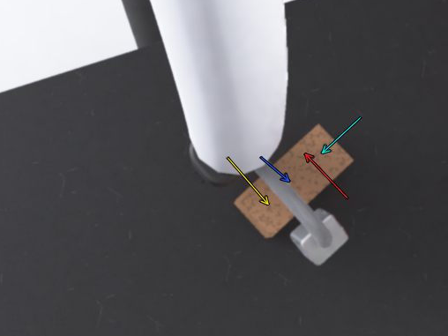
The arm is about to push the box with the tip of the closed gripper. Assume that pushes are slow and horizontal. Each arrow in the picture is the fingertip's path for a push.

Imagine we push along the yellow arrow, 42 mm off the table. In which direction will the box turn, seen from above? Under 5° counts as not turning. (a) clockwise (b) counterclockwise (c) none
b
